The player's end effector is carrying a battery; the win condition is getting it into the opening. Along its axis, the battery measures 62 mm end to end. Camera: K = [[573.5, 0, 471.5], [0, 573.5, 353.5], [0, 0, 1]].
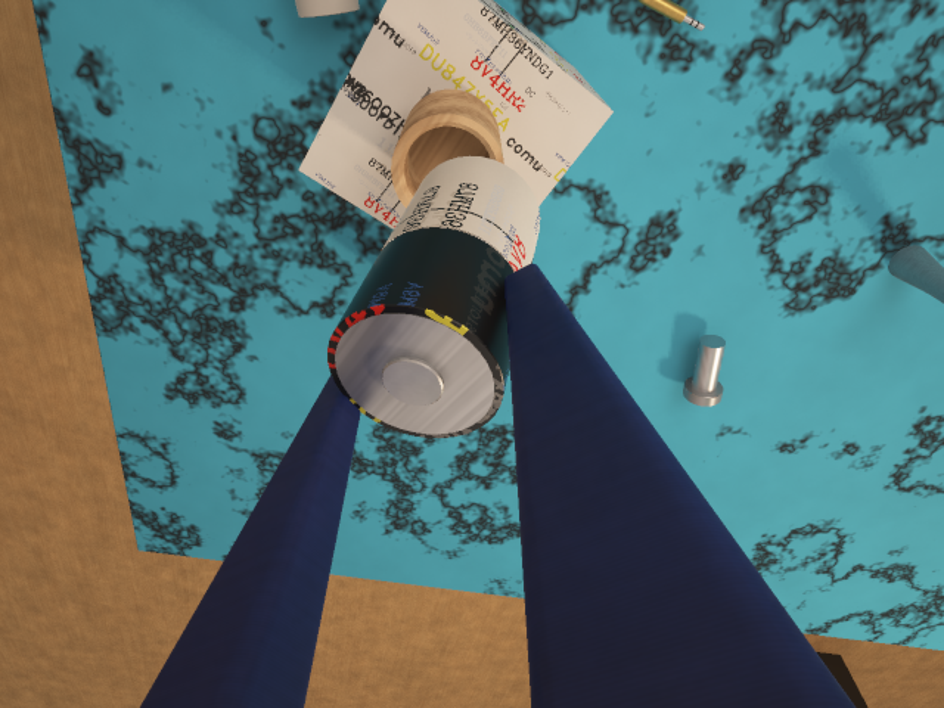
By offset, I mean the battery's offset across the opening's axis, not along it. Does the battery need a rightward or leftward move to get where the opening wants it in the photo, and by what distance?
Leftward, 9.5 mm
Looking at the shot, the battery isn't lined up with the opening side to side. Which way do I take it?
Left
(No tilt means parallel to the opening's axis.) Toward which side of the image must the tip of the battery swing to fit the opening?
Left
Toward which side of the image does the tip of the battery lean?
Right
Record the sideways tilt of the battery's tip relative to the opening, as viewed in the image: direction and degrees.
Right, 11°
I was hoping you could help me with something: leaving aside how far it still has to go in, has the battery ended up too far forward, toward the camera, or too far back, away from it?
forward
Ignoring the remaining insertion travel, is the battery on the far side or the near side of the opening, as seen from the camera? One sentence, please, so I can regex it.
It is on the near side.
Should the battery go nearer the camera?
No
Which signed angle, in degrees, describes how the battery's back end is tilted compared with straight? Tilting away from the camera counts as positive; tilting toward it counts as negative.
+7°
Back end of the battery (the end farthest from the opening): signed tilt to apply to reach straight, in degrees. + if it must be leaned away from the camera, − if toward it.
-7°
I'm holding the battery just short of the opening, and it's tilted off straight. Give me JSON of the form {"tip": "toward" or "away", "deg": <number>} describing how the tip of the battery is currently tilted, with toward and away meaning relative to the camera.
{"tip": "toward", "deg": 7}
